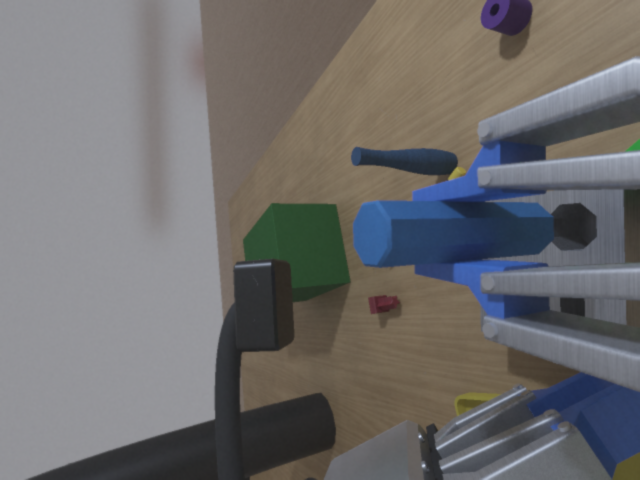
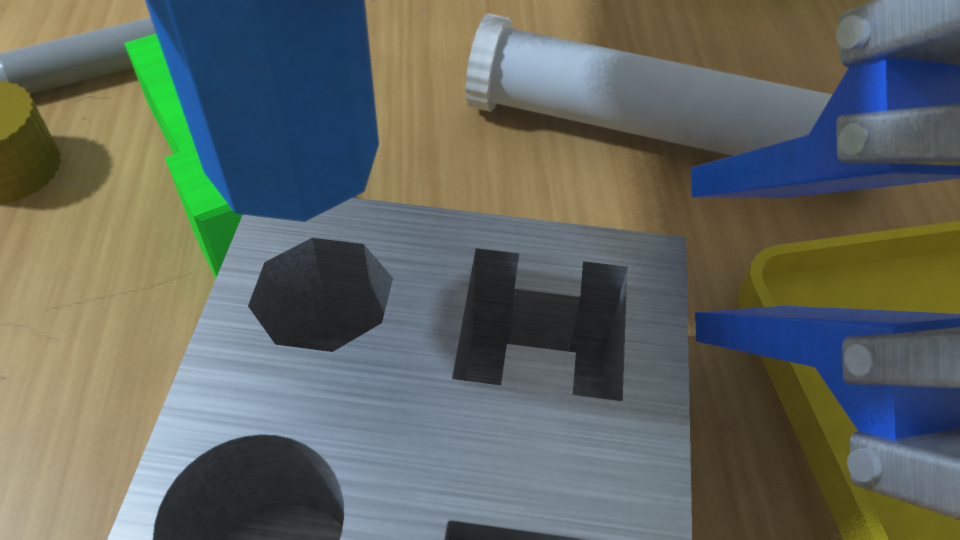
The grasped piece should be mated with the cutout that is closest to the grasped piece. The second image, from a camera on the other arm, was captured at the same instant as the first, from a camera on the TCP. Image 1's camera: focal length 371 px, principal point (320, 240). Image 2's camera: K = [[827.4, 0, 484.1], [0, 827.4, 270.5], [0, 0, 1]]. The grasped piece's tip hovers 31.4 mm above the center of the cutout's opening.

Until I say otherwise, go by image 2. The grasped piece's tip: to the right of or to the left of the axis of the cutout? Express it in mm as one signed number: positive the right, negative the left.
0.1

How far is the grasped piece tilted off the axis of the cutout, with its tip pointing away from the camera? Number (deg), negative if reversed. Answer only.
0.1
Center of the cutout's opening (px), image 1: (570, 227)
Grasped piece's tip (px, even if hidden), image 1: (529, 228)
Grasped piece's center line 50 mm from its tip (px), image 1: (448, 231)
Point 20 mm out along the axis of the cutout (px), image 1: (544, 228)
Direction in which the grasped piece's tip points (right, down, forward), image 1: [0.90, -0.04, 0.44]
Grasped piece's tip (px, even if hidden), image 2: (294, 163)
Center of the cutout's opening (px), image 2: (321, 291)
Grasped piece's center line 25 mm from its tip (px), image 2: (262, 15)
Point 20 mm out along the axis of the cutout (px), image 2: (305, 216)
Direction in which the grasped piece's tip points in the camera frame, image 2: [-0.03, 0.61, 0.79]
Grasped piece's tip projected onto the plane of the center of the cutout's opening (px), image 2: (322, 291)
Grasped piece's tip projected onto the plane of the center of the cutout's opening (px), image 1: (570, 227)
